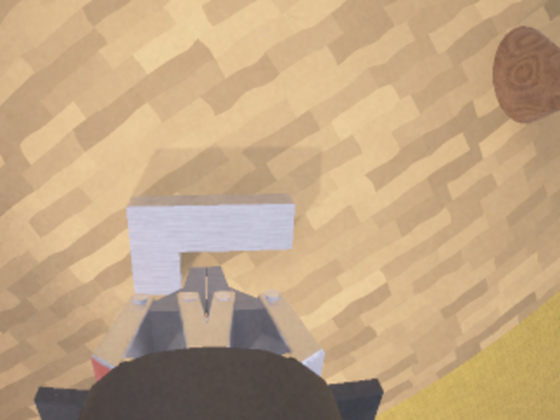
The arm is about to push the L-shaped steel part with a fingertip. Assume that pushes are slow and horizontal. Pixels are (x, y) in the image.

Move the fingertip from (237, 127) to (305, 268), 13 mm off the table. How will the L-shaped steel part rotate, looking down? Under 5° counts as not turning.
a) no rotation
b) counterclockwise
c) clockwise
c

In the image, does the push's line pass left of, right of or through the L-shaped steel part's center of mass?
Right of it
